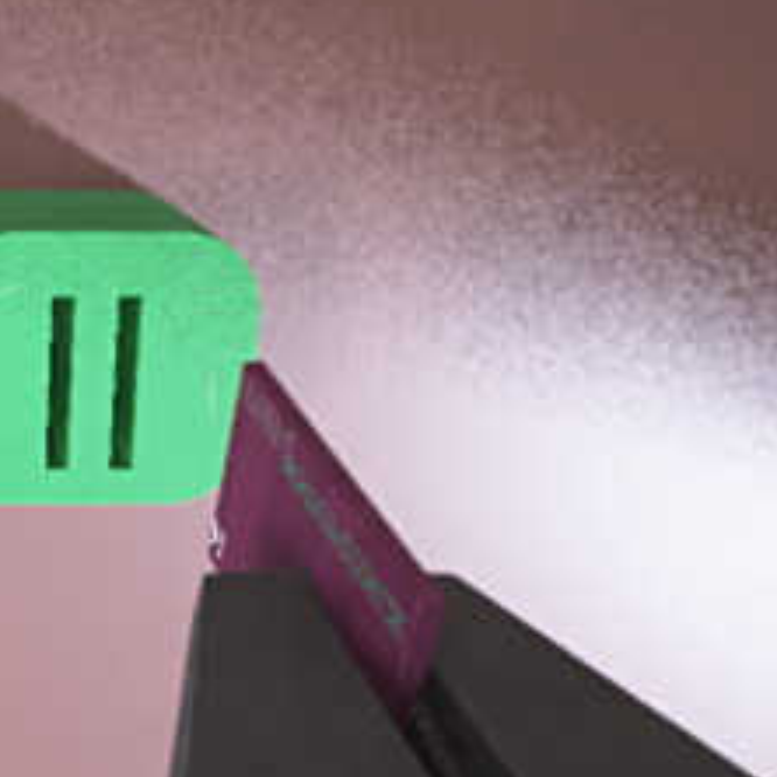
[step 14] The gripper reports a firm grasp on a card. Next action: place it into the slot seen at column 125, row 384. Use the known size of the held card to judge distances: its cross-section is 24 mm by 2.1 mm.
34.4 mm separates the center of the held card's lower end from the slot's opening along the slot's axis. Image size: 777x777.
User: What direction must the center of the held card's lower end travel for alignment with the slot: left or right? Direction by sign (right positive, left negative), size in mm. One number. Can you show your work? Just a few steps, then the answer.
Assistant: Leading end at [233, 460], slot at [125, 384]
Gap along the axis ≈ 34.4 mm
Pushed straight in, it lands at [144, 345]
Its miss has a component of 17.0 px right
Scale that way ≈ 7.41 px/mm
Offset = 17.0 / 7.41 = 2.3 mm
=> -2.3
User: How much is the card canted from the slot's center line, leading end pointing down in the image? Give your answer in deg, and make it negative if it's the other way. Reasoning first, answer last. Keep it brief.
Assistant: Leading end at [233, 460]
30 mm back along its center line: [384, 701]
If it were straight, that would be at [372, 638]
The difference has a component of 68.6 px down in the image
At about 11.65 px/mm, that's 68.6 / 11.65 = 5.9 mm
Its rear end leans asin(5.9 / 30) = 11° that way, so its leading end points up in the image
=> -11
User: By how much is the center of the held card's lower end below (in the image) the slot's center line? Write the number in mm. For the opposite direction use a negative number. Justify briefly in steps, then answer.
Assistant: Leading end at [233, 460], slot at [125, 384]
Gap along the axis ≈ 34.4 mm
Pushed straight in, it lands at [144, 345]
Its miss has a component of 39.1 px up in the image
Scale that way ≈ 7.0 px/mm
Offset = 39.1 / 7.0 = 5.6 mm
=> -5.6
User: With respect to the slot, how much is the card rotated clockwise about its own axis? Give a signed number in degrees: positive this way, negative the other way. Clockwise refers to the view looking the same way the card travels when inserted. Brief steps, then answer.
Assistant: Across its leading end, its midline runs from [223, 460] to [243, 459]
Matched to the slot, that would run from [223, 460] to [243, 459]
So it's rolled about 0°
=> 0
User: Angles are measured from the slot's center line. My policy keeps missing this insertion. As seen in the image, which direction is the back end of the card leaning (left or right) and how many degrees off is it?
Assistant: Right, 4 degrees
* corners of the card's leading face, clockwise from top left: [241, 360], [262, 359], [225, 551], [206, 551]
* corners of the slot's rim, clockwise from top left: [118, 296], [141, 296], [131, 469], [109, 469]
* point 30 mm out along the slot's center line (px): [193, 489]
